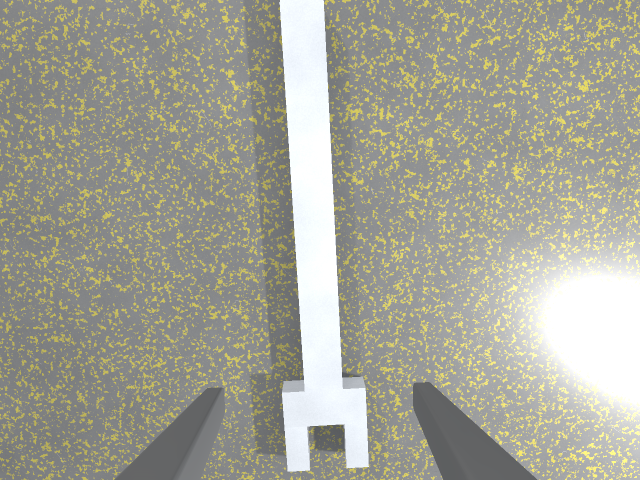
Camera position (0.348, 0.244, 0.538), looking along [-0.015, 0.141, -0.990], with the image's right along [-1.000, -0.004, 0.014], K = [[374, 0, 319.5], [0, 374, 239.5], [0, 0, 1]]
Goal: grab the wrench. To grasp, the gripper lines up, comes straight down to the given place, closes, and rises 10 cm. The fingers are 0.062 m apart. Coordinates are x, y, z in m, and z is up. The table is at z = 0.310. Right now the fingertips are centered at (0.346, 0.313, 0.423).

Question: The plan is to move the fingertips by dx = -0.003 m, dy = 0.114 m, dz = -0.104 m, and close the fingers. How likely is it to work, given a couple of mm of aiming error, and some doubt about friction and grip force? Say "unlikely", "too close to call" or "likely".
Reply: unlikely

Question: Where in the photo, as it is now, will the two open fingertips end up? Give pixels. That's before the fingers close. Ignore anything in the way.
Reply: (273, 473) and (368, 470)
